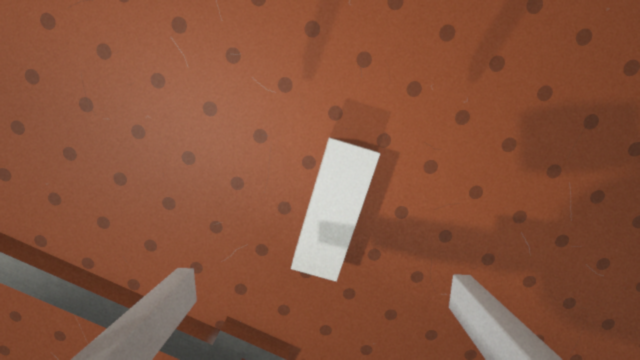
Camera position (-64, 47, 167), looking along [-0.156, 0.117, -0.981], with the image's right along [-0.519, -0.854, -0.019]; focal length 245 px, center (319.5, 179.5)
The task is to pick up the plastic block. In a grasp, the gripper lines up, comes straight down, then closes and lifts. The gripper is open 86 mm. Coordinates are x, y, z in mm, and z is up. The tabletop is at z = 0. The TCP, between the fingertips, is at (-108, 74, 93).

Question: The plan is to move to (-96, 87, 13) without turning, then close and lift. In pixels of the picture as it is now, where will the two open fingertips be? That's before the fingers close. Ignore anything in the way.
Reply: (231, 205) and (363, 208)

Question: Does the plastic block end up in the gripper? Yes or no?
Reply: Yes
